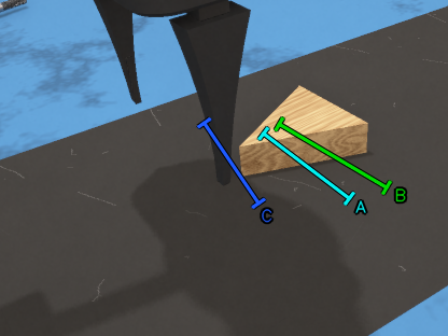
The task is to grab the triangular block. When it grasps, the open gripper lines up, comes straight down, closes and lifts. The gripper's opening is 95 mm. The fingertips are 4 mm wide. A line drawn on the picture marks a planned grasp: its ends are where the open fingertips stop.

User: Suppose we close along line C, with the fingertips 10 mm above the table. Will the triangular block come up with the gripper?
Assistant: No
